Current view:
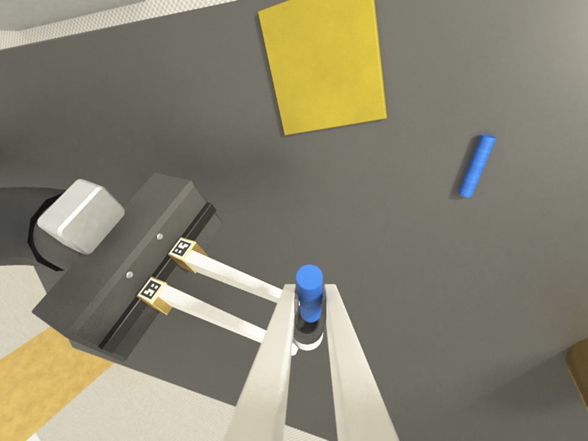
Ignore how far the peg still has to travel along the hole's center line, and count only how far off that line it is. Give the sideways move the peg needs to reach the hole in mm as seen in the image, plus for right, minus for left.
-2.1 mm
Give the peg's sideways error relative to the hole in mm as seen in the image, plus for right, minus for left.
+2.1 mm
